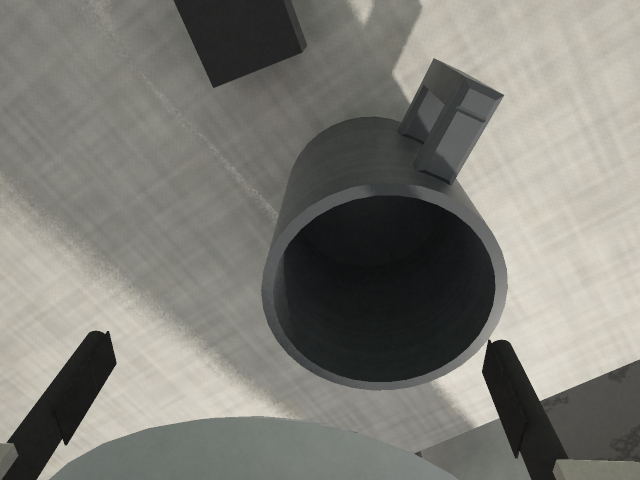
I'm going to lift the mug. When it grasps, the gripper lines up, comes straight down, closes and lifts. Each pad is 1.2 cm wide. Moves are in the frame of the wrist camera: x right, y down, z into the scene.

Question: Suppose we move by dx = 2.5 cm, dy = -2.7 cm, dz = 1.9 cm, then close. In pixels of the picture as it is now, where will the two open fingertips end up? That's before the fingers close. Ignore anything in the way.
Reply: [214, 252] and [543, 257]

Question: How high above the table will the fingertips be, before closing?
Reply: 6.3 cm

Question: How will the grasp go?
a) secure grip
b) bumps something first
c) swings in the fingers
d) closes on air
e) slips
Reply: a
